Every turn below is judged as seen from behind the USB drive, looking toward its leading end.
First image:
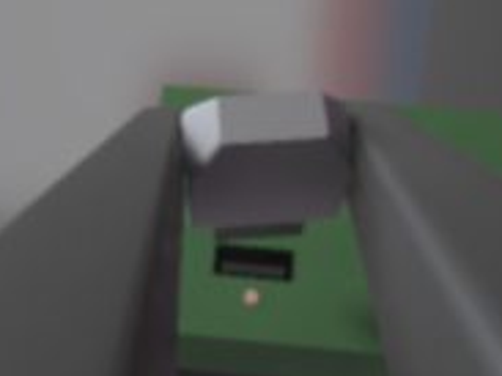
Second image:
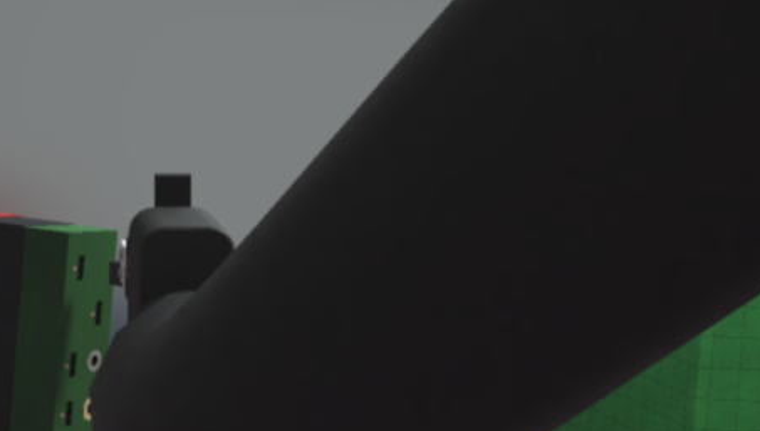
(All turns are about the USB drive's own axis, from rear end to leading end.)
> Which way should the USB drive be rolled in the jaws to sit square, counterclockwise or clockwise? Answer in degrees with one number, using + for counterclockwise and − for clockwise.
-4
